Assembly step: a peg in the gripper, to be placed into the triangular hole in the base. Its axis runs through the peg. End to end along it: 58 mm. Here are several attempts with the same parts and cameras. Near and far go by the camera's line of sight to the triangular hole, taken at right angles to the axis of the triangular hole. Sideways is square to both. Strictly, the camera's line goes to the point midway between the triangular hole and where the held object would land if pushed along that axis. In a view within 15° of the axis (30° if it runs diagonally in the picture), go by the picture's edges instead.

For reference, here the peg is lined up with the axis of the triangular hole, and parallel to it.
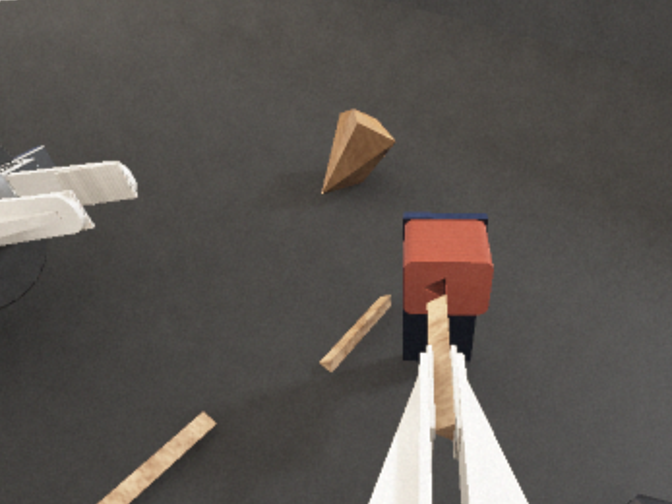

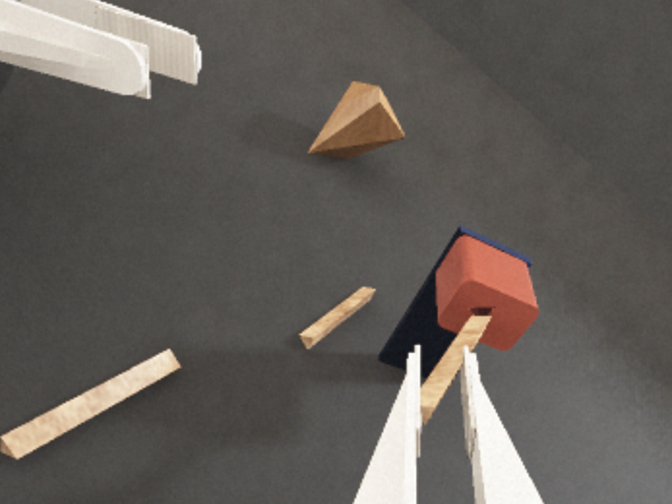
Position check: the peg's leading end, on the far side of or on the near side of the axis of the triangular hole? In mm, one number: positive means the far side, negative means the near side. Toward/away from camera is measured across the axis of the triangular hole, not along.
0.1

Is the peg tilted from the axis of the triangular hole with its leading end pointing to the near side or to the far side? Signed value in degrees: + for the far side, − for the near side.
16

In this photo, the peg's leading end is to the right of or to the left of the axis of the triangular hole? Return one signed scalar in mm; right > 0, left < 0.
0.0

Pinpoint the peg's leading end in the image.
[482, 321]

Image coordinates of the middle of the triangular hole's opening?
[481, 313]

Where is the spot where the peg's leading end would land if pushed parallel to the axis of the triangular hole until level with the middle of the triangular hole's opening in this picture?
[481, 313]

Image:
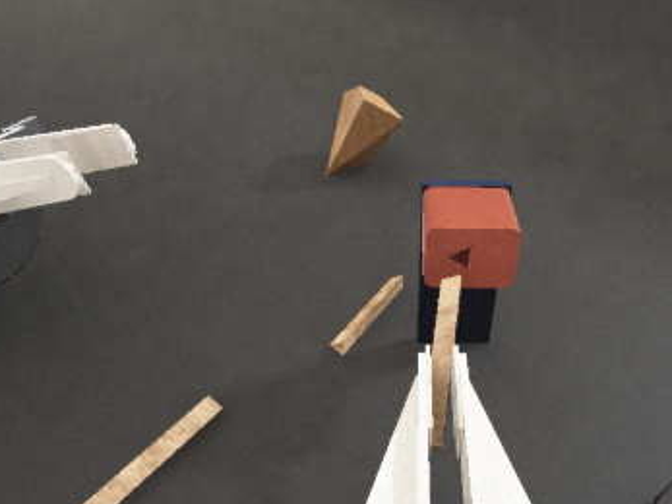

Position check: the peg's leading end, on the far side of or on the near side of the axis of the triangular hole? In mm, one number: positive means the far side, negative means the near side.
3.7

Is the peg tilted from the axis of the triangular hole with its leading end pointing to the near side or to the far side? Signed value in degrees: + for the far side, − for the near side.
-20

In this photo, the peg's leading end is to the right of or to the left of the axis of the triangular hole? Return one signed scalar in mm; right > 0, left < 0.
-3.5

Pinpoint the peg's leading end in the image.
[454, 280]

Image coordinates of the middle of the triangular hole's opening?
[462, 258]

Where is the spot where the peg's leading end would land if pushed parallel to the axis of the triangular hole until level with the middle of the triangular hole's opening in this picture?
[453, 269]

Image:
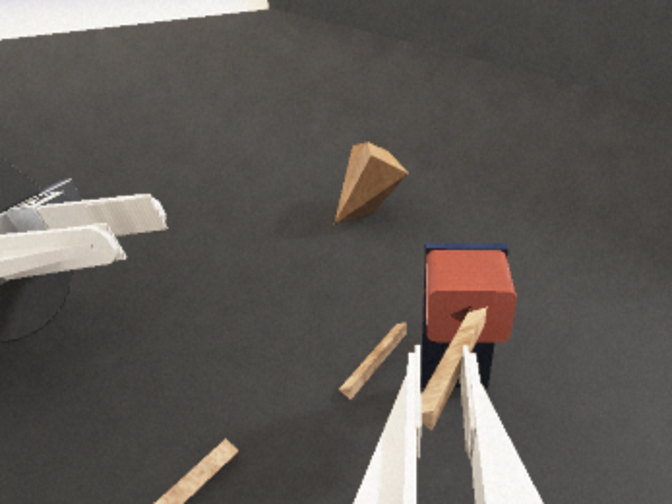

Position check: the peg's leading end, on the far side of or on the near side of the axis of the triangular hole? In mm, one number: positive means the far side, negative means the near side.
-4.6

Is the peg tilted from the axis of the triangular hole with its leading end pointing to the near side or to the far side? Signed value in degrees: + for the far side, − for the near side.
9

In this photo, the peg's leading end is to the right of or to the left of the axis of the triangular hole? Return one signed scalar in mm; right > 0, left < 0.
6.2

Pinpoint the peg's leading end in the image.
[479, 315]

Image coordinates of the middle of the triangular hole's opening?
[462, 316]

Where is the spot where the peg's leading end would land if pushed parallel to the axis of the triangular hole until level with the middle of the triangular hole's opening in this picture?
[477, 303]

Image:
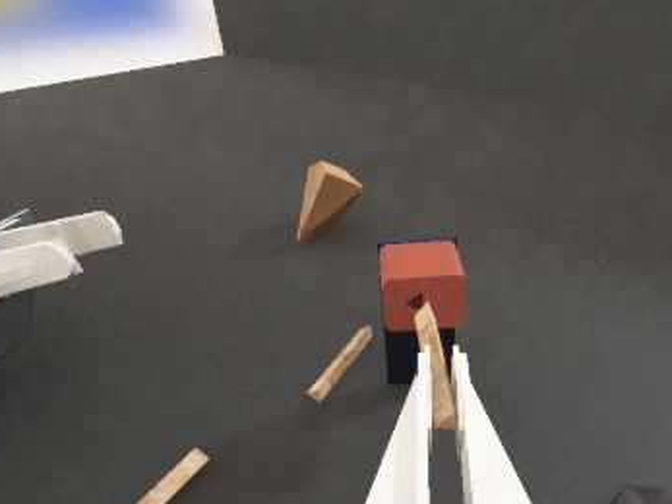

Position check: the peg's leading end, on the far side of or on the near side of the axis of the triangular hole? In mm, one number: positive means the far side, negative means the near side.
-4.8

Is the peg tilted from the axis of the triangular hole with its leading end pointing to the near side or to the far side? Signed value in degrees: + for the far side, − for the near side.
1

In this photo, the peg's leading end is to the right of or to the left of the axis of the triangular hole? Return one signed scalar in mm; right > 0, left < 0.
2.7

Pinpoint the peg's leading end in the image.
[425, 312]

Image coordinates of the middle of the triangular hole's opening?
[416, 303]

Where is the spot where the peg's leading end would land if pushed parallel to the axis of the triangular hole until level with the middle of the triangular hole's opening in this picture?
[421, 291]

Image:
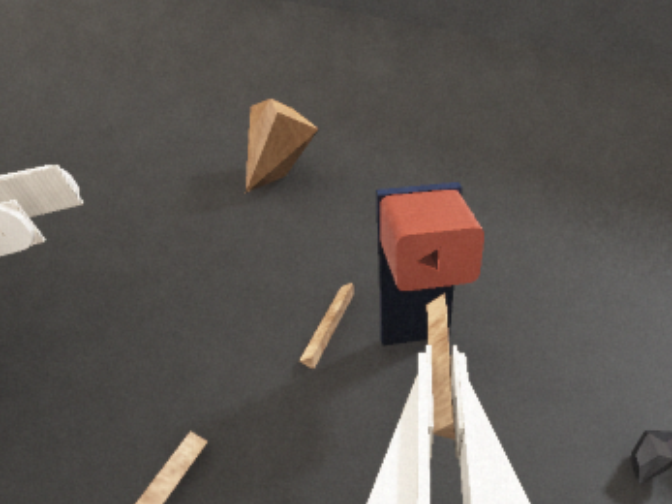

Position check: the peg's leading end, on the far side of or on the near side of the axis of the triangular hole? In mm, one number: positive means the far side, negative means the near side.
8.4

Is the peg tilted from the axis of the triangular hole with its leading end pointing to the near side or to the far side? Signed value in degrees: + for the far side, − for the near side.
5

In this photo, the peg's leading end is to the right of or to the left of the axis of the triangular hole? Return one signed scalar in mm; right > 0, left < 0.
-3.7

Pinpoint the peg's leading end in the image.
[439, 303]

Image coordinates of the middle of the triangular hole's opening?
[431, 260]

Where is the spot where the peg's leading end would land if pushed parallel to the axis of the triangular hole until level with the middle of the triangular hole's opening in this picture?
[429, 282]

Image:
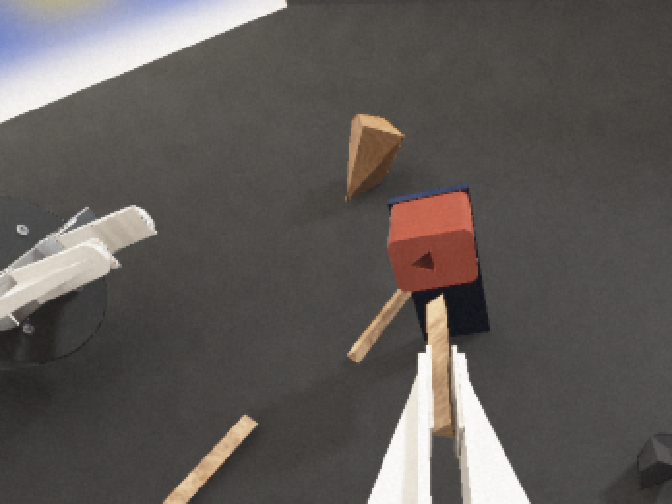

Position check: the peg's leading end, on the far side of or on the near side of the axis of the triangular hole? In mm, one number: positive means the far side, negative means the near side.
2.4

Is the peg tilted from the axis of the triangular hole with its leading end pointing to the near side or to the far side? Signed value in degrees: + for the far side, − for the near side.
0

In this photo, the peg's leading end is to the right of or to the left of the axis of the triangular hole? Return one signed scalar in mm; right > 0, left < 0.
4.5

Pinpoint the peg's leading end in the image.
[438, 303]

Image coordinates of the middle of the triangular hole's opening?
[425, 262]

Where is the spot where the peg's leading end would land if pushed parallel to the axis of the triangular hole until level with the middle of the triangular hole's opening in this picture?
[437, 268]

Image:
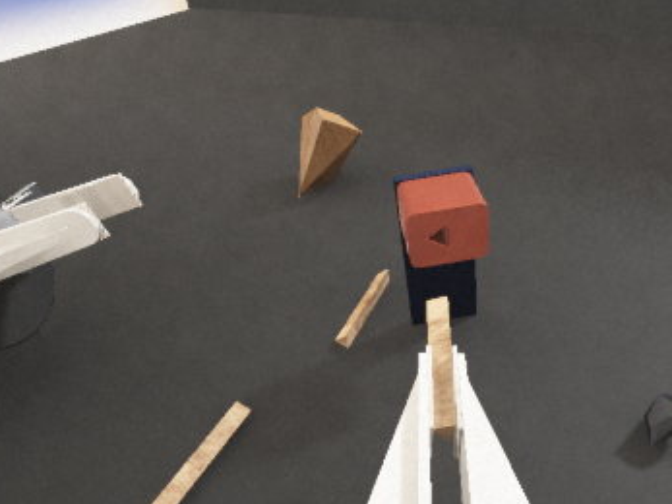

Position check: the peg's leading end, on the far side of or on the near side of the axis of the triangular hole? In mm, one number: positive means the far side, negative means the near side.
5.6

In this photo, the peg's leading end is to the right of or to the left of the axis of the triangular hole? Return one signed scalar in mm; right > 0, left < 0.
-8.3

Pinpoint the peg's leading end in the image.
[438, 303]

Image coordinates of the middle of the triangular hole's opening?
[440, 237]

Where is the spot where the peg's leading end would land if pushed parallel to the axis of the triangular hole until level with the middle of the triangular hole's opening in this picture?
[424, 256]
